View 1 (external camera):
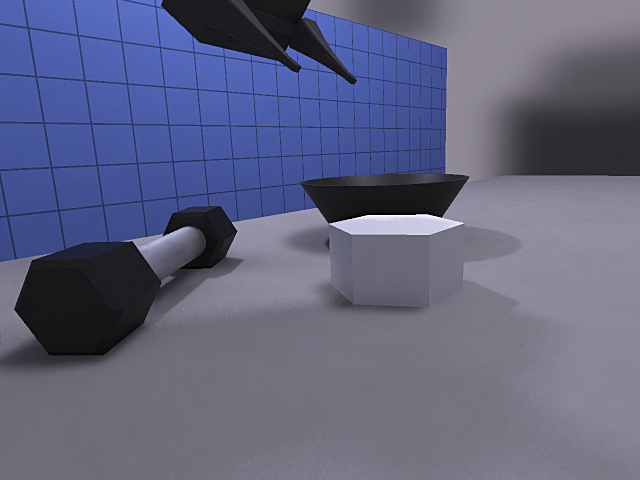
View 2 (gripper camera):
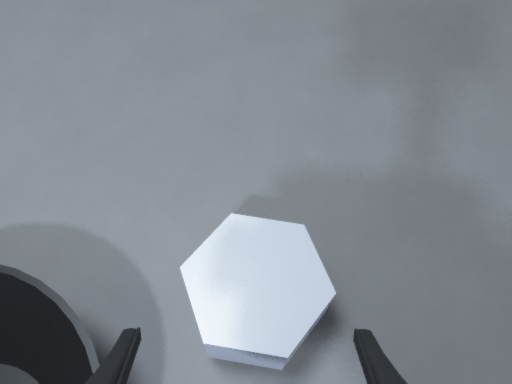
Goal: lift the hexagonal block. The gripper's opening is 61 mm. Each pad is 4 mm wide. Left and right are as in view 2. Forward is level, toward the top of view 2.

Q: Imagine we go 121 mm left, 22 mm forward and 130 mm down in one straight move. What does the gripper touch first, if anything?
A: The bowl
